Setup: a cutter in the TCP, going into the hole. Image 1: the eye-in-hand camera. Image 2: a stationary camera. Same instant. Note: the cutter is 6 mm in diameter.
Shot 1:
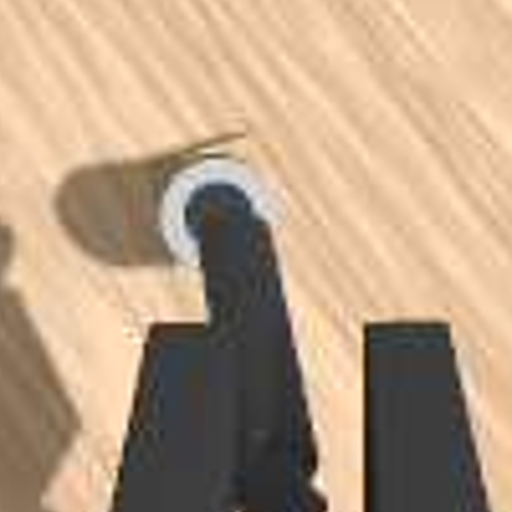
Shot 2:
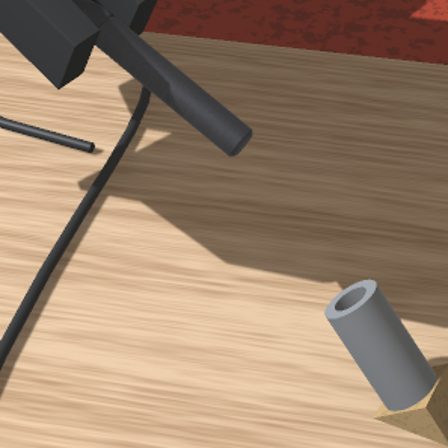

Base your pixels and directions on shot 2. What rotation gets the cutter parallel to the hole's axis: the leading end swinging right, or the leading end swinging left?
Left
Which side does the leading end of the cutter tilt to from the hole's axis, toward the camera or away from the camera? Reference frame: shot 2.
Toward
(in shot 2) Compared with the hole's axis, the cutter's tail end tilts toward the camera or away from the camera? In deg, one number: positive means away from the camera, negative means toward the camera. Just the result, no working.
+20
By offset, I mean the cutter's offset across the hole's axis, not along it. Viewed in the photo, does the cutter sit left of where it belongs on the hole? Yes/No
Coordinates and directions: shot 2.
Yes
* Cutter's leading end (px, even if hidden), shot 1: (234, 239)
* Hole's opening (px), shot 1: (218, 216)
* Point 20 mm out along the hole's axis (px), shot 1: (221, 228)
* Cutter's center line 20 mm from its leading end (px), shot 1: (259, 375)
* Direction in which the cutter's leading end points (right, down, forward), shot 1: [-0.12, -0.51, 0.85]
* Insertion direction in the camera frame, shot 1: [-0.05, -0.09, 0.99]
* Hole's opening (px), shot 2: (350, 298)
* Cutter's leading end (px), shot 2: (243, 145)
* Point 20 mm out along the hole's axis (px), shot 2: (289, 206)
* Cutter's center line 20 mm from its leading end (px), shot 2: (153, 71)
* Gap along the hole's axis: 33.5 mm
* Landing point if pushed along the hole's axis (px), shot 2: (347, 302)
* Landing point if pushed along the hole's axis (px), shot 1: (228, 217)
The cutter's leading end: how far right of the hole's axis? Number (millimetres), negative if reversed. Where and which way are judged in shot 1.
+0.9
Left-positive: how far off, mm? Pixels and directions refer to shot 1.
-0.9 mm
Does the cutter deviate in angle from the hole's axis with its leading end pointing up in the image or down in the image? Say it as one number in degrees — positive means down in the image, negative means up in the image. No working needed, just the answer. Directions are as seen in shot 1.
-26
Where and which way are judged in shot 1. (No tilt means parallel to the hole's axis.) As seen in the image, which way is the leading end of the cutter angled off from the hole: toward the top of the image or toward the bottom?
top
